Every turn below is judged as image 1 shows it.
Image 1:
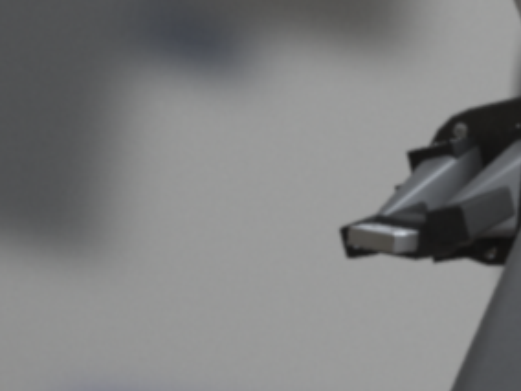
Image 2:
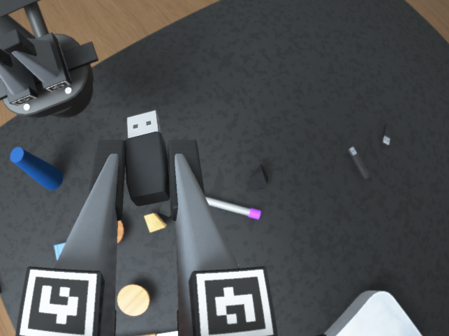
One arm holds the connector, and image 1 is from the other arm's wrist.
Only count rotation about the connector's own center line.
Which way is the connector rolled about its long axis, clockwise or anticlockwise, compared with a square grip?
Clockwise
